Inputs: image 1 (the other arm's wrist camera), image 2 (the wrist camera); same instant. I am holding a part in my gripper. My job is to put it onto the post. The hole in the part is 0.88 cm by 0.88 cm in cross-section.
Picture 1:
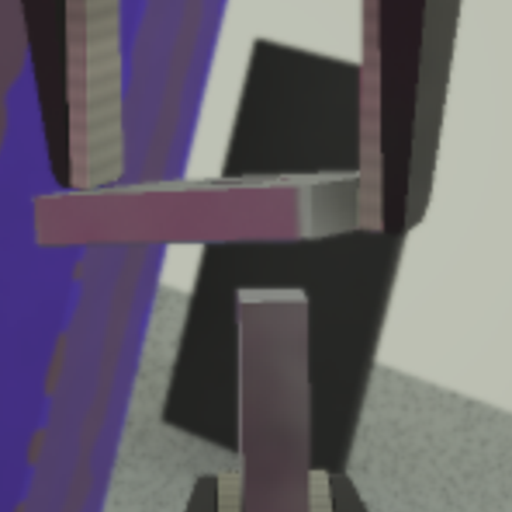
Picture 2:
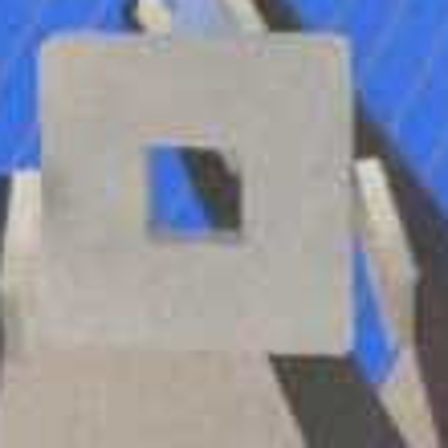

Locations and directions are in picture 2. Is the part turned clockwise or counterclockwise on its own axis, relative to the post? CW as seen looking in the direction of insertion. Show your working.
Across its leading end, its midline runs from [51, 179] to [353, 186]
Matched to the post, that would run from [73, 255] to [330, 107]
So it's rolled about 31° clockwise
Answer: Clockwise

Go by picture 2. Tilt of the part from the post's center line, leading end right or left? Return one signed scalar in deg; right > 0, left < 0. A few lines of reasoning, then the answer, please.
Leading end at [200, 182]
10 mm back along its center line: [186, 212]
If it were straight, that would be at [195, 218]
The difference has a component of 10.0 px left
At about 11.53 px/mm, that's 10.0 / 11.53 = 0.9 mm
Its tail end leans asin(0.9 / 10) = 5° that way, so its leading end points right
Answer: 5

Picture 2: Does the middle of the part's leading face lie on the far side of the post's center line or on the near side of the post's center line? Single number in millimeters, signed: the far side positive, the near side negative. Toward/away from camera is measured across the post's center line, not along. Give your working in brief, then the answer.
Picture 2: leading end at [200, 182], post at [203, 85]
Picture 1: leading end at [236, 230], post at [271, 295]
Let g be the gap along the axis, d the offset away from picture 2's camera, and s the offset to the right in picture 2
s ≈ 1.0 mm
In picture 2 it looks 8.8 mm out along the axis: 0.26 g + 0.97 d - 0.01 s = 8.8
In picture 1 it looks 6.2 mm out along the axis: 0.98 g - 0.16 d - 0.11 s = 6.2
Solving: g = 7.6 mm, d = 7.0 mm
Answer: 7.0

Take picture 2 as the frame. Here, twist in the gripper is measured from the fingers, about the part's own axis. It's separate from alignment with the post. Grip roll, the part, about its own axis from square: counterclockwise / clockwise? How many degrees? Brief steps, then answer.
Across its leading end, its midline runs from [51, 179] to [353, 186]
Square in the fingers, that would run from [51, 181] to [353, 184]
So it's rolled about 1° clockwise
Answer: Clockwise, 1°

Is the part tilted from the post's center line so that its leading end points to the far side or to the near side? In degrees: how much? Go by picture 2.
Far side, 2°

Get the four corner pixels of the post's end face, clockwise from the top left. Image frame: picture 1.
[237, 289], [301, 288], [307, 301], [241, 302]

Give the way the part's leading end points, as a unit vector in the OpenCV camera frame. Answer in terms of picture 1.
[0.06, 1.00, -0.01]

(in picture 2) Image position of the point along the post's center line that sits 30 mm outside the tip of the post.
[188, 182]

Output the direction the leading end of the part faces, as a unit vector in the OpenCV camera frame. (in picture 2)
[0.16, -0.04, 0.99]

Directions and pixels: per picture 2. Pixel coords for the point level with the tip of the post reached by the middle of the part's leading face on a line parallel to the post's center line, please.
[203, 158]

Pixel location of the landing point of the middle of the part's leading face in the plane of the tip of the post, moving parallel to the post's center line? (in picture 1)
[237, 308]
